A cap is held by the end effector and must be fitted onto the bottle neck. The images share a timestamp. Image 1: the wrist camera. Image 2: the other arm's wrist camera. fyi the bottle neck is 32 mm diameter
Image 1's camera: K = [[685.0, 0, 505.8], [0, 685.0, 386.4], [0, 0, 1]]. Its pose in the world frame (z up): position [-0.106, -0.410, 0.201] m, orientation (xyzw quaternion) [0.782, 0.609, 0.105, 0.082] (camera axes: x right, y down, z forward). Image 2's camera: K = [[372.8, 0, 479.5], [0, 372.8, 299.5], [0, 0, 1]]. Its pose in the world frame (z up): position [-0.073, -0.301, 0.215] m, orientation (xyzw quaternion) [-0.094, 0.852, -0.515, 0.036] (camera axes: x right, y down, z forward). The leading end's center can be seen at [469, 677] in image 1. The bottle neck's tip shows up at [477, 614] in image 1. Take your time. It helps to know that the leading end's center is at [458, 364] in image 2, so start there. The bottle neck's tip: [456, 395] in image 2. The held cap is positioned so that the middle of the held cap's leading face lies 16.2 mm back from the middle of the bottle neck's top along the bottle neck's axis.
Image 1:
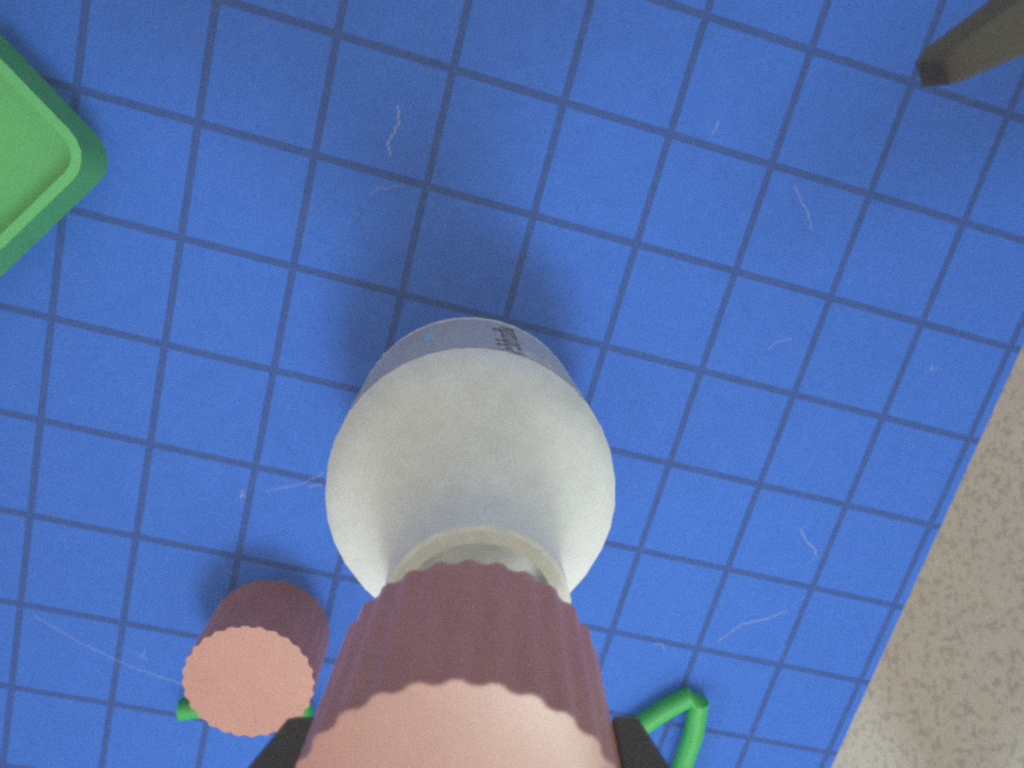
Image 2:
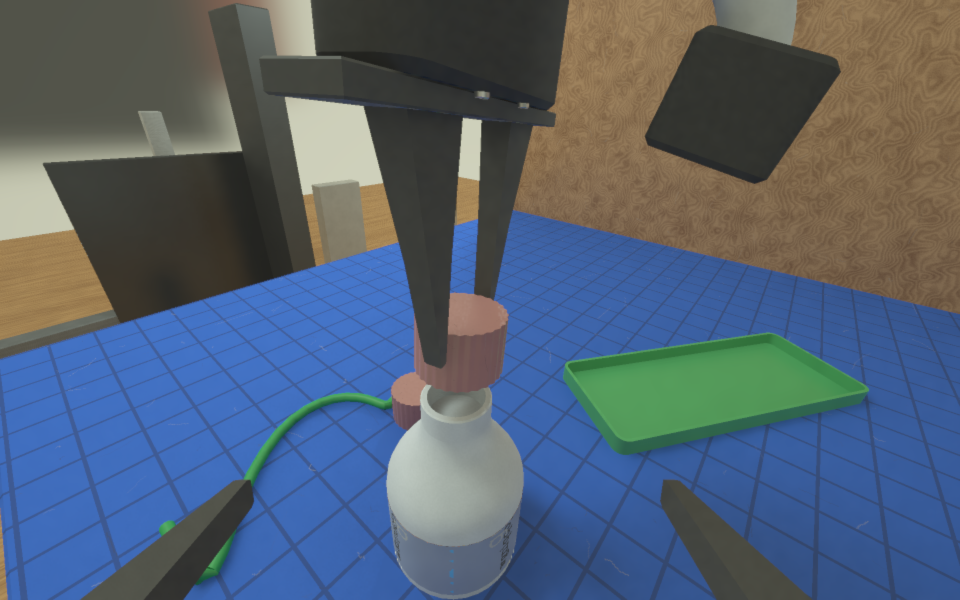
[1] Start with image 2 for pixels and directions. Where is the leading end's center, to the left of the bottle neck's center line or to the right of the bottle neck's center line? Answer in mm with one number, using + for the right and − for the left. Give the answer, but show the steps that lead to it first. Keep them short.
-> Leading end at [458, 364], bottle neck at [456, 395]
Gap along the axis ≈ 16.2 mm
Pushed straight on, it lands at [458, 393]
Its miss has a component of 2.0 px to the right
Scale that way ≈ 2.24 px/mm
Offset = 2.0 / 2.24 = 0.9 mm
Answer: 0.9
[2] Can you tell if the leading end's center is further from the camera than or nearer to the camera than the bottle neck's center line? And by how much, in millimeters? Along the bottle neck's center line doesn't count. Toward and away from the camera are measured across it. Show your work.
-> Image 2: leading end at [458, 364], bottle neck at [456, 395]
Image 1: leading end at [469, 677], bottle neck at [477, 614]
Let g be the gap along the axis, d the offset away from image 2's camera, and s the offset to the right in image 2
s ≈ 0.9 mm
In image 2 it looks 12.8 mm out along the axis: 0.74 g + 0.67 d = 12.8
In image 1 it looks -1.5 mm across the axis (right is positive): -0.9 d - 0.44 s = -1.5
Solving: g = 16.2 mm, d = 1.2 mm
Answer: 1.2 mm further
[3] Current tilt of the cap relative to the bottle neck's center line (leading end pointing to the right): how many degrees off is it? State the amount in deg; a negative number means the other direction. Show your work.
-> Leading end at [458, 364]
20 mm back along its center line: [461, 323]
If it were straight, that would be at [459, 324]
The difference has a component of 2.0 px to the right
At about 2.47 px/mm, that's 2.0 / 2.47 = 0.8 mm
Its back end leans asin(0.8 / 20) = 2° that way, so its leading end points to the left
Answer: -2
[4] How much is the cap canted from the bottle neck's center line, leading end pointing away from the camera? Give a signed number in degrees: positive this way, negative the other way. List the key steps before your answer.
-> If it were straight, the cap would be seen about 52° from end-on
It's seen about 55° from end-on
Its back end leans 55 - 52 = 3° further from the camera, so its leading end points nearer to the camera
Answer: -3
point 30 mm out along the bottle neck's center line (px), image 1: [482, 751]
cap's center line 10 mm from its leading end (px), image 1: [465, 728]
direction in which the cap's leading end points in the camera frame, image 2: [-0.07, 0.91, 0.42]
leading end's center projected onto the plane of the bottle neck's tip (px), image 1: [467, 613]
